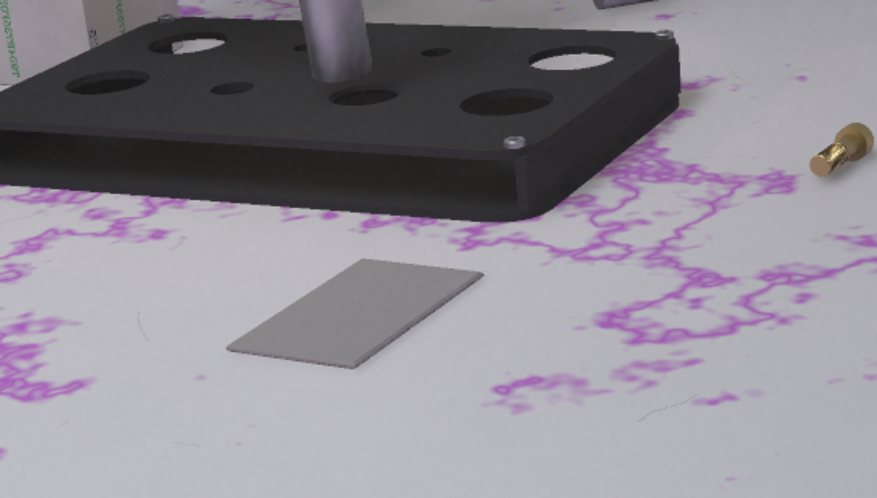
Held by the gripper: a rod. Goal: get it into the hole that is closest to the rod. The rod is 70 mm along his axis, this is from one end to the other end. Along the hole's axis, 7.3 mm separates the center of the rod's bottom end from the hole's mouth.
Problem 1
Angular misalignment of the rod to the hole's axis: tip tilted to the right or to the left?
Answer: Right
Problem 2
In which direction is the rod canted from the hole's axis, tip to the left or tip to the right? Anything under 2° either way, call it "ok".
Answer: Right
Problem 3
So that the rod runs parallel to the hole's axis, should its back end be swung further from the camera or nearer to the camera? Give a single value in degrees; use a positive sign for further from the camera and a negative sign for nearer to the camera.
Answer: 4
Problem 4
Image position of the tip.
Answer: (342, 71)
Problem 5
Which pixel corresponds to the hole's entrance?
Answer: (365, 94)
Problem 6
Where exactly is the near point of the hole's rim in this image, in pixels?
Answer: (366, 103)
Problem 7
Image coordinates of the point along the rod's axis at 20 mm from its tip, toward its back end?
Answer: (330, 2)
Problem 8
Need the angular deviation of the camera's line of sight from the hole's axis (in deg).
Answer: 74°
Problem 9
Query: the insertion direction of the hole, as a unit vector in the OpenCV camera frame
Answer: [0.09, 0.92, 0.39]
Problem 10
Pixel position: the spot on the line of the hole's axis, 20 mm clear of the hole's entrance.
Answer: (357, 24)
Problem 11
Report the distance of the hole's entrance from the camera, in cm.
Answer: 62.0 cm
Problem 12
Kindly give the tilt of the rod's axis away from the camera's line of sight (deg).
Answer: 71°
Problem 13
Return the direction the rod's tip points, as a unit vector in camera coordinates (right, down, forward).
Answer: [0.14, 0.88, 0.46]
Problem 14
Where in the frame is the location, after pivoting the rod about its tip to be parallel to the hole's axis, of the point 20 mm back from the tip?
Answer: (334, 0)
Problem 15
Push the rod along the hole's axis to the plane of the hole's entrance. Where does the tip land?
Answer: (345, 96)
